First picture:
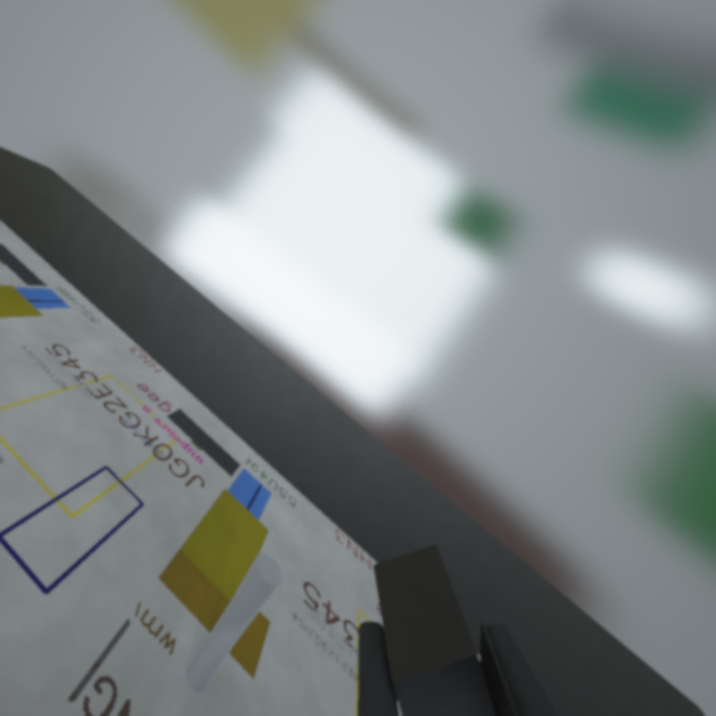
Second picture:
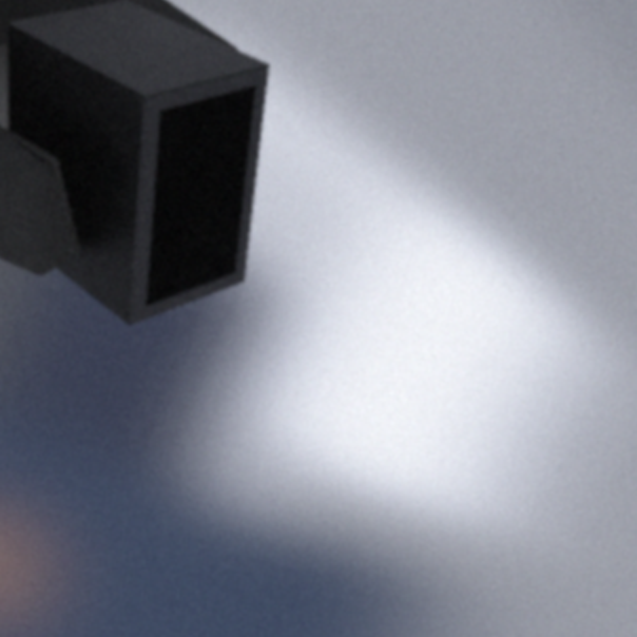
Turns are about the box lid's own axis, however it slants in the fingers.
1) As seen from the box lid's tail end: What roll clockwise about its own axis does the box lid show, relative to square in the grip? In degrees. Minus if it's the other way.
-17
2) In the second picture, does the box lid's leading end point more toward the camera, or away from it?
toward
